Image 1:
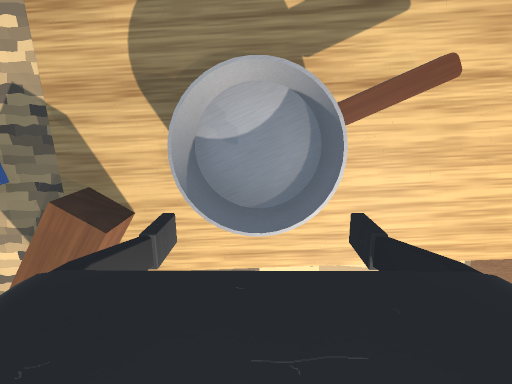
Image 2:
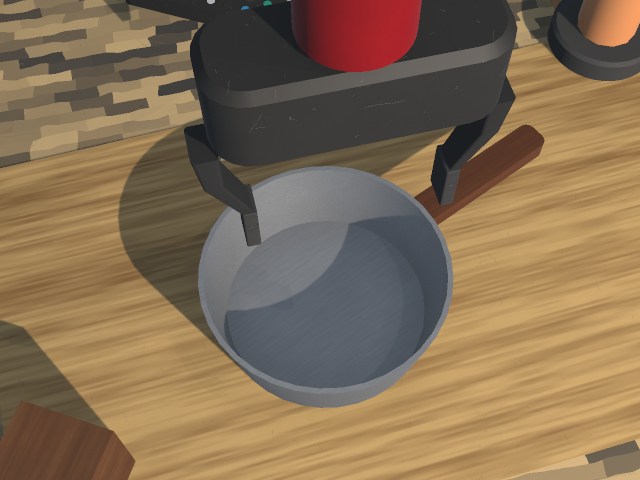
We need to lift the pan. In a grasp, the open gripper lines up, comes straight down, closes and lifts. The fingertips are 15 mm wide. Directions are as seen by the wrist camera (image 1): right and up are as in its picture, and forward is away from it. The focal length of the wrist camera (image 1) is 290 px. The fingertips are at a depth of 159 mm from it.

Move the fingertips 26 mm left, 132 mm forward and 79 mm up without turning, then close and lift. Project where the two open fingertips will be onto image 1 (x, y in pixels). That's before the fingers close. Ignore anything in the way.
[186, 133] and [280, 132]

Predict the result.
A finger hits the pan on the way in.

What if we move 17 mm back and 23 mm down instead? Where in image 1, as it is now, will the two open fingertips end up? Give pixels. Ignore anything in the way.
[167, 278] and [360, 279]

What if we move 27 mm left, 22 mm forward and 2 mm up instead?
[142, 221] and [294, 221]

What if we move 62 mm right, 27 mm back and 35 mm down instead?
[295, 311] and [506, 312]

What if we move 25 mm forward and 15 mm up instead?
[187, 200] and [337, 199]
